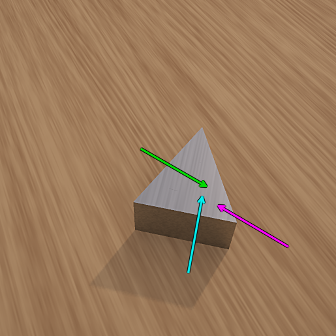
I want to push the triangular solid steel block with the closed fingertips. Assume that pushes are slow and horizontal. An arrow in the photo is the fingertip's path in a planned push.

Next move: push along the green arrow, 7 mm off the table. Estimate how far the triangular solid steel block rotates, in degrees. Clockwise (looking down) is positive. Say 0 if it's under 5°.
57

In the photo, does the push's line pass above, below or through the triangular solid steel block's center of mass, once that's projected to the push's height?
Above it

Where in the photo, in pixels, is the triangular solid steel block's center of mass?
(189, 195)

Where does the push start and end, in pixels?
From (141, 149) to (206, 186)
